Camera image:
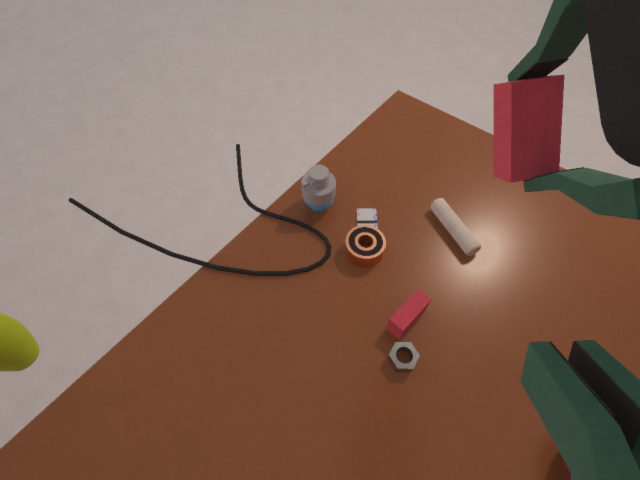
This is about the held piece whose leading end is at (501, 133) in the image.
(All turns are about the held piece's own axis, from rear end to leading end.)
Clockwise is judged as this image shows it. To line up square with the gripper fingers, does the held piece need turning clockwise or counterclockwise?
counterclockwise
